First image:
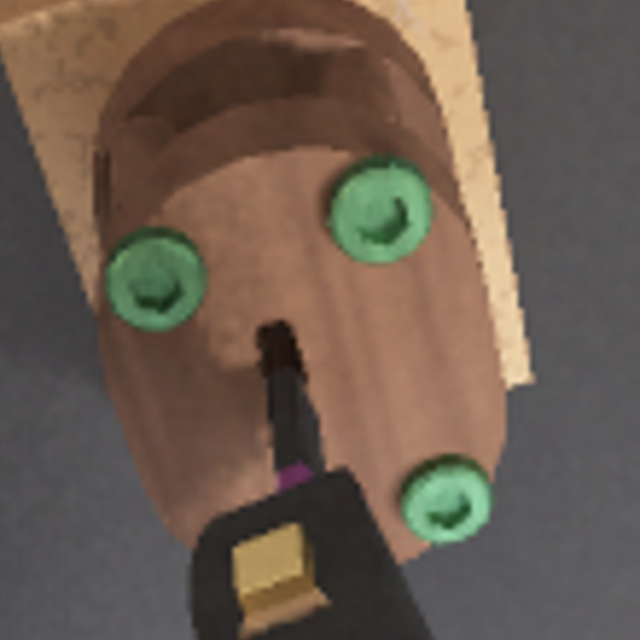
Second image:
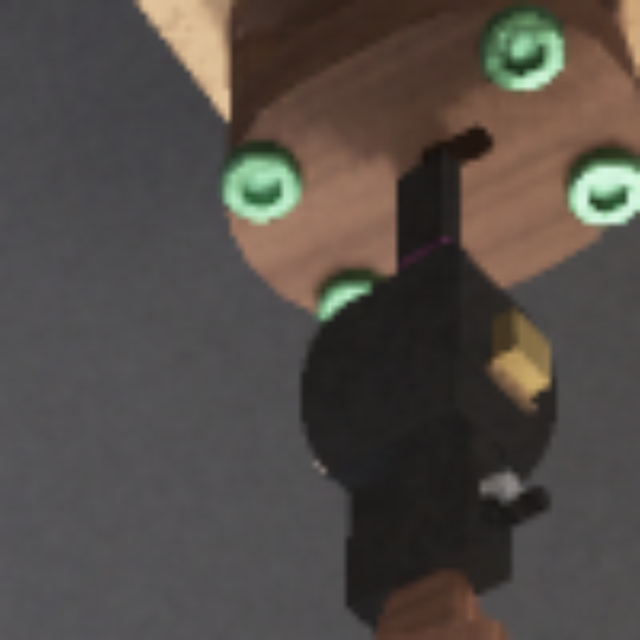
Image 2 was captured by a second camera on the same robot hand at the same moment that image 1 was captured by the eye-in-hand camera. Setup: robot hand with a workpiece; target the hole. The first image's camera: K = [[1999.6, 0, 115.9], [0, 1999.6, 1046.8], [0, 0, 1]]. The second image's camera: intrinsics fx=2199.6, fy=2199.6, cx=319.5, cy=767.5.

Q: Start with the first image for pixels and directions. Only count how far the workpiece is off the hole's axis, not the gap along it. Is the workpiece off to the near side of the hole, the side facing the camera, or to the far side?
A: far

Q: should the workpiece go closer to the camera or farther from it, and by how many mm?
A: closer to the camera, 2.6 mm

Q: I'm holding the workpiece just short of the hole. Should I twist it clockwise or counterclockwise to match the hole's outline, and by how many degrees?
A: Clockwise, 8 degrees.

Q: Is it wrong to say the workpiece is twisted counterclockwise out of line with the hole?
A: No

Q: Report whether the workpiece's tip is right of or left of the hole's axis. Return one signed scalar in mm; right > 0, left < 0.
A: 0.4
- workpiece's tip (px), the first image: (291, 398)
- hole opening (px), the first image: (280, 359)
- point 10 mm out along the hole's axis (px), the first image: (292, 449)
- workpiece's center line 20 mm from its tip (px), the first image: (317, 602)
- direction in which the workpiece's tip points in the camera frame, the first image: [-0.03, -0.81, 0.58]
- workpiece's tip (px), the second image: (428, 173)
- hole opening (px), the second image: (457, 151)
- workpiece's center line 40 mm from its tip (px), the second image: (427, 560)
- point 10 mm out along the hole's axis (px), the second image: (465, 235)
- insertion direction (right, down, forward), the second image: [-0.02, -0.79, 0.61]
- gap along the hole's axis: 0.8 mm
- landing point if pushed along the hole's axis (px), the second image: (428, 166)
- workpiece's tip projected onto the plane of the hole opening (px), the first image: (290, 391)
